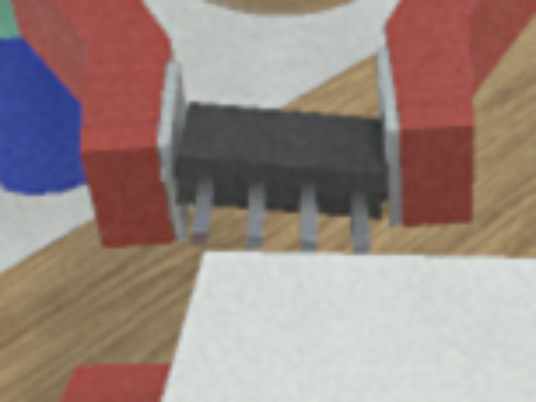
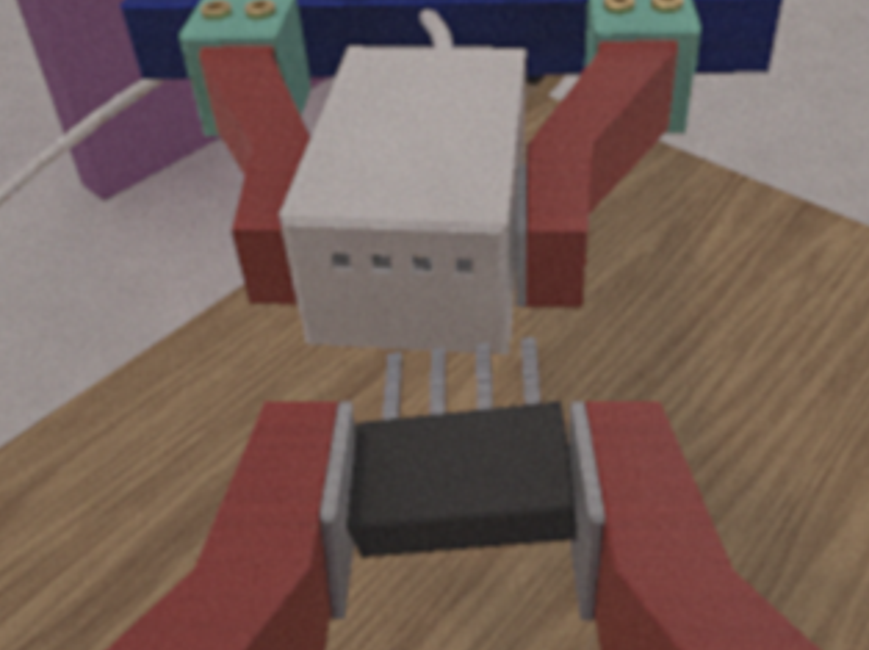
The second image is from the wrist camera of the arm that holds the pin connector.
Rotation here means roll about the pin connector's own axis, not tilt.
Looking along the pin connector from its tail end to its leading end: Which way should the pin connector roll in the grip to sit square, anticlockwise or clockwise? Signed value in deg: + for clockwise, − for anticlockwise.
10
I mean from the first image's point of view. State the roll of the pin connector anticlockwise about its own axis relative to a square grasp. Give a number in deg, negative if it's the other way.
-10
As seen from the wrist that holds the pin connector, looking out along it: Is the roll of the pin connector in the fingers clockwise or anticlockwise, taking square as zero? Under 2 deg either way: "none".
Anticlockwise
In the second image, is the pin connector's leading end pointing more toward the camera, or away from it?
Away
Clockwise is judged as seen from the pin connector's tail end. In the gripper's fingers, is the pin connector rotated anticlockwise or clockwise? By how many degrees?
Anticlockwise, 10 deg
